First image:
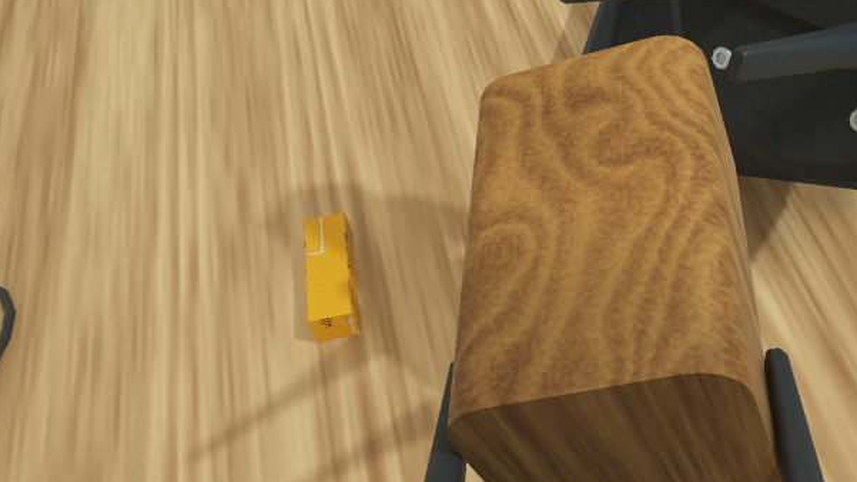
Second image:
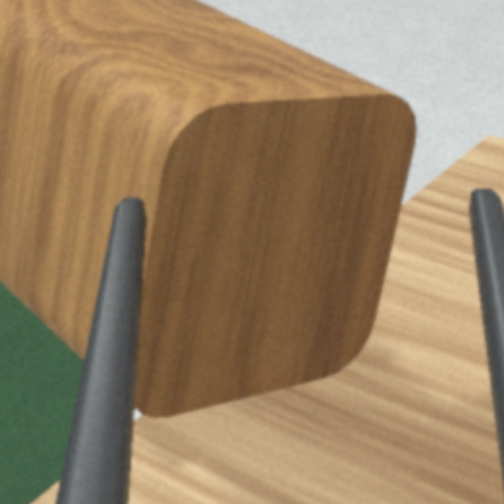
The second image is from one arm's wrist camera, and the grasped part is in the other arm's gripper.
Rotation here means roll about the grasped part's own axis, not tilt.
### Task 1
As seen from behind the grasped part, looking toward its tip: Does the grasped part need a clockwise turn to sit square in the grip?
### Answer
yes
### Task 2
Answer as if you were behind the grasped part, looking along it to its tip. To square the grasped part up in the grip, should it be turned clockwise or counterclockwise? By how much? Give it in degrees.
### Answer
15° clockwise
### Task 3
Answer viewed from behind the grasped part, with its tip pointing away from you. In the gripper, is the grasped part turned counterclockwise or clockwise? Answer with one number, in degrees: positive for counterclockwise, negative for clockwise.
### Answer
15
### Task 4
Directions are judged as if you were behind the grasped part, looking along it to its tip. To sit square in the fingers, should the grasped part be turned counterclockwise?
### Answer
no
